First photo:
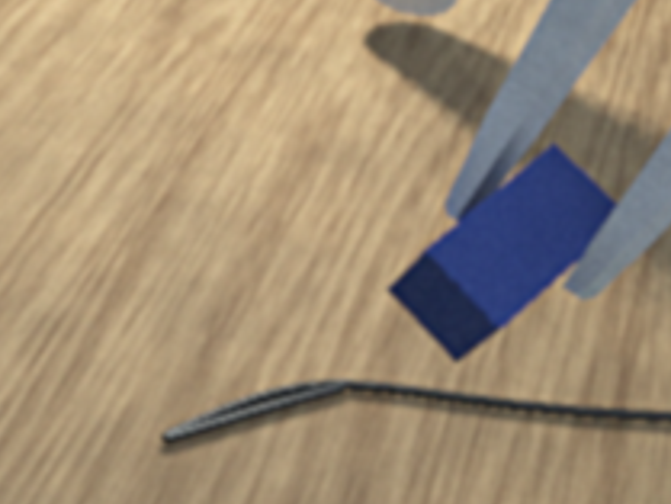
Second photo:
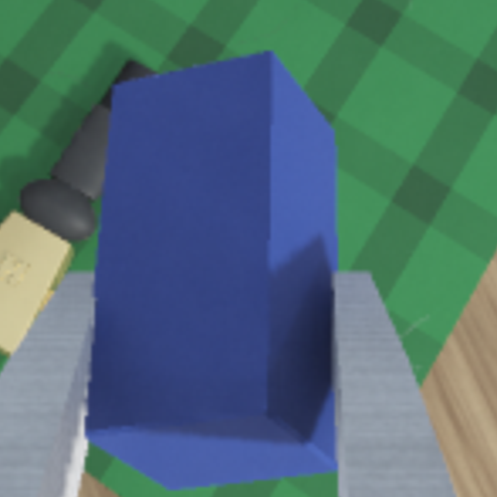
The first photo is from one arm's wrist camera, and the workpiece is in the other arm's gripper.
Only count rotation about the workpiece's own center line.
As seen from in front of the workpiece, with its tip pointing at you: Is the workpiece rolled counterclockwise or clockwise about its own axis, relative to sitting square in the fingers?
clockwise
